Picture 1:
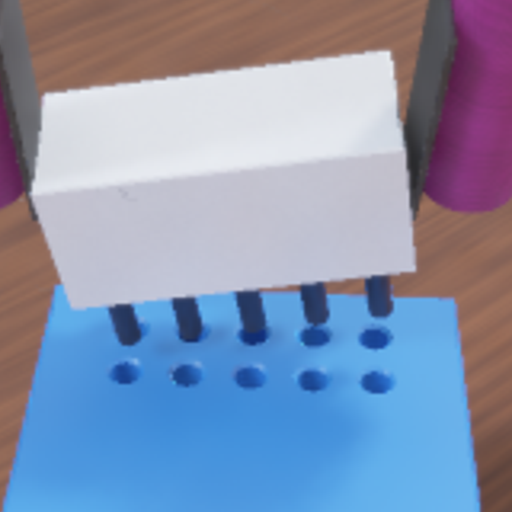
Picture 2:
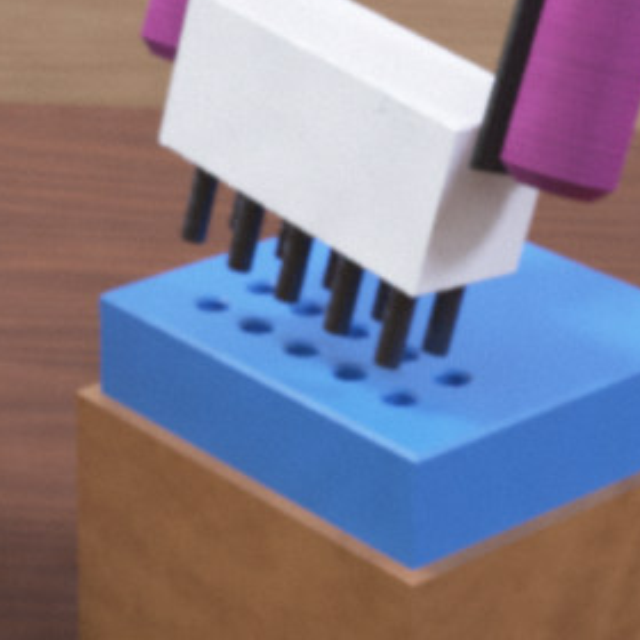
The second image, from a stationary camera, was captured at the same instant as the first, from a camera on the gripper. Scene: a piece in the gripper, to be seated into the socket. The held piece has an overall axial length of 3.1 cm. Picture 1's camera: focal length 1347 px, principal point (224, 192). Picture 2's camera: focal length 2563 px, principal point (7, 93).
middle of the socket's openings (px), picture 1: (251, 353)

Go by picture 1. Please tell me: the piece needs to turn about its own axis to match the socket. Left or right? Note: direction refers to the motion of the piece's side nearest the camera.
left

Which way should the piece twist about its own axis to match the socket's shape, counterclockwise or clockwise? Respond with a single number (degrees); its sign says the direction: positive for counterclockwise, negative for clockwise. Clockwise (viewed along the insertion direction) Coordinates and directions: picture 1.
-3

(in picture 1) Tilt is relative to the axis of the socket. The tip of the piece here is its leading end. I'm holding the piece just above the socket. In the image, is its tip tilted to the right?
Yes

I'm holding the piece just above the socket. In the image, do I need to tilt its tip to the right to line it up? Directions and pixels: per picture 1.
No
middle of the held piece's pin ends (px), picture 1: (253, 299)
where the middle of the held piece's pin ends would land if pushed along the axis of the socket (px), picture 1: (252, 337)
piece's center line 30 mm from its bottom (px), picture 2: (369, 54)
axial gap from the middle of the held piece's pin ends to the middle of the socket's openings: 0.0068 m
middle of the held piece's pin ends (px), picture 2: (310, 292)
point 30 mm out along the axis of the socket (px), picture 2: (333, 98)
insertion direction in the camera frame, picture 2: [0.02, 0.94, 0.34]
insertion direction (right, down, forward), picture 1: [0.00, 0.80, 0.60]

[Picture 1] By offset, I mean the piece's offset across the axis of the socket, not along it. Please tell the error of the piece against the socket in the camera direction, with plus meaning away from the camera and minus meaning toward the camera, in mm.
+2.9 mm

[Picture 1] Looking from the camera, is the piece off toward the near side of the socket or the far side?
Far side

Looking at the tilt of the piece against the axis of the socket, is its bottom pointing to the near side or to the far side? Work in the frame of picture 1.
far side

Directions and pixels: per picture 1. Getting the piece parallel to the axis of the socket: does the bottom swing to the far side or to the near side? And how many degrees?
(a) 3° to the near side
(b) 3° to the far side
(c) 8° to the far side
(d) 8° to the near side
d
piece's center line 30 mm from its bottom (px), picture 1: (216, 126)
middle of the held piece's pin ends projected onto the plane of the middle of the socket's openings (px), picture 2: (309, 345)
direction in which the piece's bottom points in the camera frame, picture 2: [-0.18, 0.91, 0.37]

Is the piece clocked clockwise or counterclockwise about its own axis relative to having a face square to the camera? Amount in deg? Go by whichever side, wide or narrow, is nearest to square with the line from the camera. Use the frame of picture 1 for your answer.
clockwise, 8°
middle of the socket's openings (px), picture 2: (328, 339)
